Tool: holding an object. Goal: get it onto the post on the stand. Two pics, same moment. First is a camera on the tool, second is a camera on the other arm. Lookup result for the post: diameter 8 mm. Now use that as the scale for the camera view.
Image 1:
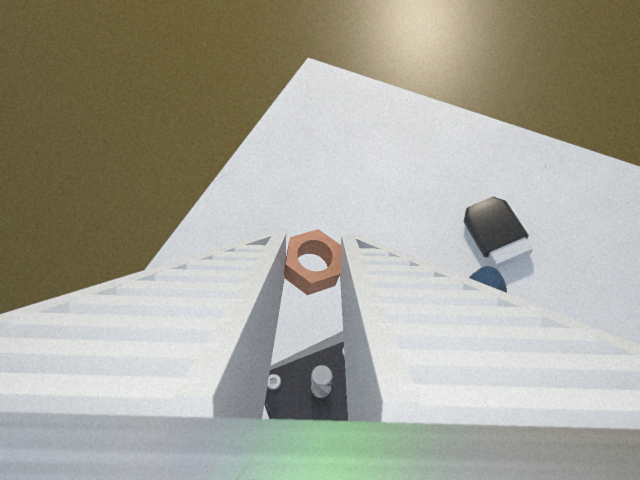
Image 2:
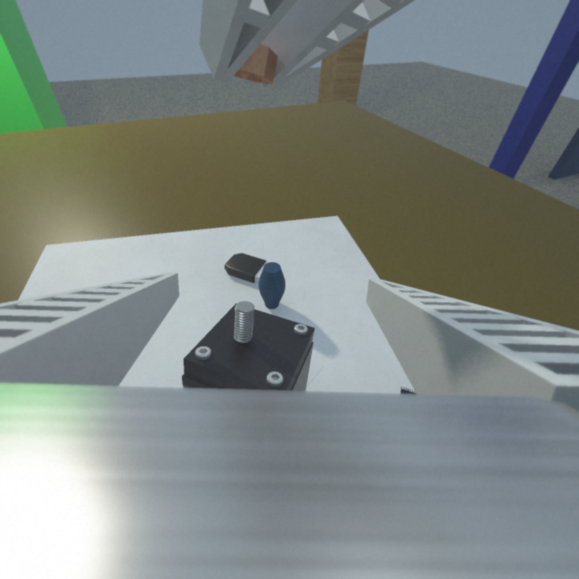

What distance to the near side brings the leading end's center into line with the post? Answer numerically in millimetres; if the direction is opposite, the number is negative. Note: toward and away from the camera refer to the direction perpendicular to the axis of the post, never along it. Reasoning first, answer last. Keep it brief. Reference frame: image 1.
Image 1: leading end at (310, 268), post at (321, 375)
Image 2: leading end at (246, 76), post at (245, 305)
Let g be the gap along the axis, d the offset away from image 1's camera, and s the offset to the right in image 1
s ≈ -4.5 mm
In image 1 it looks 25.0 mm out along the axis: 0.31 g + 0.95 d + 0.03 s = 25.0
In image 2 it looks 63.2 mm out along the axis: 0.83 g + 0.42 d + 0.38 s = 63.2
Solving: g = 77.6 mm, d = 1.1 mm
=> 1.1
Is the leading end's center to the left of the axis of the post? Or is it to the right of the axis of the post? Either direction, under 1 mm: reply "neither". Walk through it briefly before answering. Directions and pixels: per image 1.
Leading end at (310, 268), post at (321, 375)
Gap along the axis ≈ 78.1 mm
Pushed straight on, it lands at (310, 372)
Its miss has a component of 12.0 px left
Scale that way ≈ 2.68 px/mm
Offset = 12.0 / 2.68 = 4.5 mm
=> left
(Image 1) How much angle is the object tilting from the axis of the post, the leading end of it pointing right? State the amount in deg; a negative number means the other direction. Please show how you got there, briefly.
Leading end at (310, 268)
10 mm back along its center line: (317, 248)
If it were straight, that would be at (310, 247)
The difference has a component of 6.5 px right
At about 4.39 px/mm, that's 6.5 / 4.39 = 1.5 mm
Its tail end leans asin(1.5 / 10) = 9° that way, so its leading end points left
=> -9
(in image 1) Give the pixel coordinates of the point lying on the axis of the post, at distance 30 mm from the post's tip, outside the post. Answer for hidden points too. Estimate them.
(323, 345)
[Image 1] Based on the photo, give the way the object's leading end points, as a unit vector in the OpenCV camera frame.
[-0.17, 0.50, 0.85]
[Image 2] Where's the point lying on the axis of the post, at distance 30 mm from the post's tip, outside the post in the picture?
(250, 237)
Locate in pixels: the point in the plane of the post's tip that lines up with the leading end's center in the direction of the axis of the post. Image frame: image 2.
(235, 308)
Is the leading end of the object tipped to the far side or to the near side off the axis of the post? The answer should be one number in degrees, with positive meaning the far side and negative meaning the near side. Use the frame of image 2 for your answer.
-5
